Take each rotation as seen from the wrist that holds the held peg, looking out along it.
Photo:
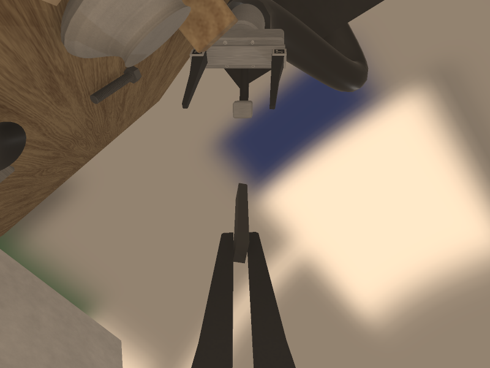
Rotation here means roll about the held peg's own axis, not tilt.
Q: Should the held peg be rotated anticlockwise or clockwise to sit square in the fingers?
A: Anticlockwise
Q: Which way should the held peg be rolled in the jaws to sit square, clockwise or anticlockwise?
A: Anticlockwise
